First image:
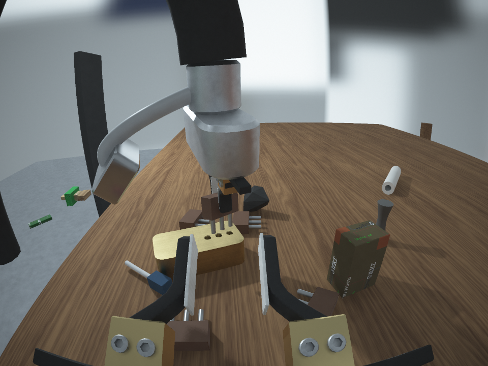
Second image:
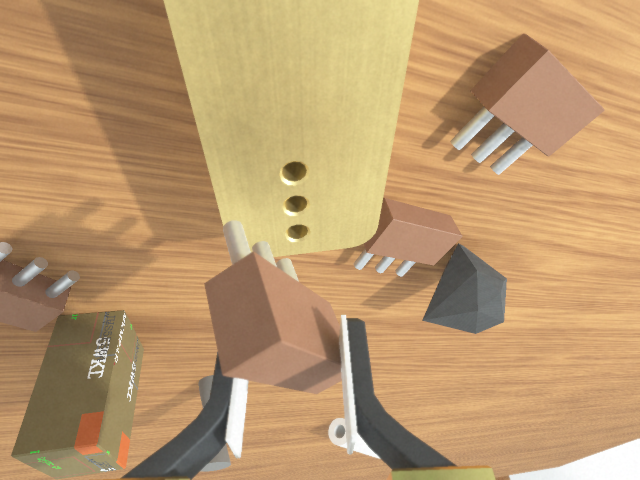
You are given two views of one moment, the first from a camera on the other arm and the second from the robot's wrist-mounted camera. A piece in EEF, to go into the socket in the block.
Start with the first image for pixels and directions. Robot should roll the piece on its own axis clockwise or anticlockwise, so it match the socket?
clockwise
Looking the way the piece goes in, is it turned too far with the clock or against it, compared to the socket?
Against it
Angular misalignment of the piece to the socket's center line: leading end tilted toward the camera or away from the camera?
toward
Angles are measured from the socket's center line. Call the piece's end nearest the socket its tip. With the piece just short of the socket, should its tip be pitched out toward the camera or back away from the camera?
Back away from the camera
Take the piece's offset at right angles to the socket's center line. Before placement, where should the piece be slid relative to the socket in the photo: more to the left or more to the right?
It should be slid more to the left.
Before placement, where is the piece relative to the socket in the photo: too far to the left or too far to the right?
It's too far to the right.
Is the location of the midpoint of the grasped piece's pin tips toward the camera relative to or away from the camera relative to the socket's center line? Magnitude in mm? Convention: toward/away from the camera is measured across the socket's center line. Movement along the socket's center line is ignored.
10.9 mm toward
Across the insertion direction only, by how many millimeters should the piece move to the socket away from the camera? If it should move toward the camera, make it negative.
+10.9 mm
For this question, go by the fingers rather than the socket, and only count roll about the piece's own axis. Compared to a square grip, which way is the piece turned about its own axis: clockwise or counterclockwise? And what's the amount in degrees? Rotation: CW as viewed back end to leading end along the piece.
28.7° counterclockwise
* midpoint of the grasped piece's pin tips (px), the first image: (222, 229)
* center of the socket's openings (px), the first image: (218, 235)
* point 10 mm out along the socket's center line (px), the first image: (218, 226)
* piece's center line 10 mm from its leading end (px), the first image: (221, 219)
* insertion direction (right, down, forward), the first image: [0.03, 0.93, 0.36]
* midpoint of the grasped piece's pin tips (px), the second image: (260, 246)
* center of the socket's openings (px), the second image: (296, 205)
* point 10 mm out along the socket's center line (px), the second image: (300, 230)
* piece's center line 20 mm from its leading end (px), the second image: (281, 309)
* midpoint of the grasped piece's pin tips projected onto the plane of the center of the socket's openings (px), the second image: (257, 212)
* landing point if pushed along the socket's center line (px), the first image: (223, 240)
